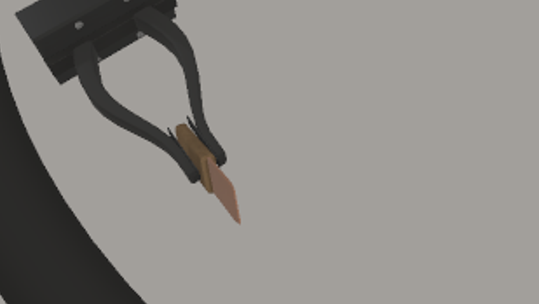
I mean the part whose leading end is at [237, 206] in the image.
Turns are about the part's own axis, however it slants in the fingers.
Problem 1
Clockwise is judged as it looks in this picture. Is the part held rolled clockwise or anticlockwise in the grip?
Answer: Clockwise
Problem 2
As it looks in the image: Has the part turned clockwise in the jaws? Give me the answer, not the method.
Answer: Yes
